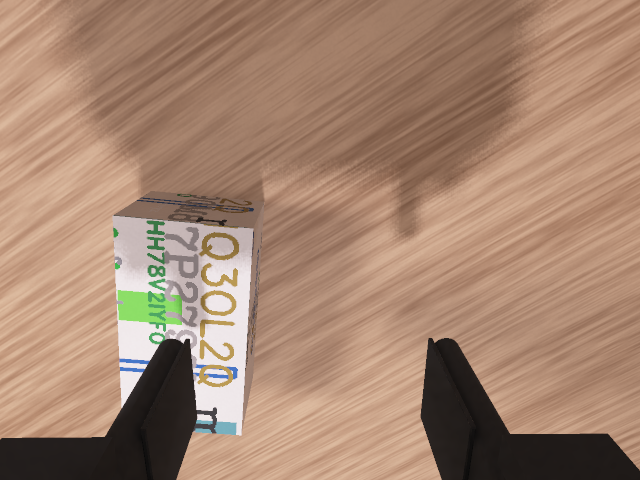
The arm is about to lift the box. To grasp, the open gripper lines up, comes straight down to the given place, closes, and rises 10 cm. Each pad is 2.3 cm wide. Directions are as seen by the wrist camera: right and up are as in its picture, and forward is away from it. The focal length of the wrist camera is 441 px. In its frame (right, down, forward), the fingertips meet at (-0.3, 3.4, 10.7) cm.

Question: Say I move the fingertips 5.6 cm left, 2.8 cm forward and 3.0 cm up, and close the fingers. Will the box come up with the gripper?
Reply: No

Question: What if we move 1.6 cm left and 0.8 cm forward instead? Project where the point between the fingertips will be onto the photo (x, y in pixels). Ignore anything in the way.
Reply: (249, 369)

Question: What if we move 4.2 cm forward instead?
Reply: (312, 338)

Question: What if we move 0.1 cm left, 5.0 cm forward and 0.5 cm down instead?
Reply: (310, 348)

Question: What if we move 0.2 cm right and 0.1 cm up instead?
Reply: (318, 374)

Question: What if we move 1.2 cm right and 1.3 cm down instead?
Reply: (360, 431)
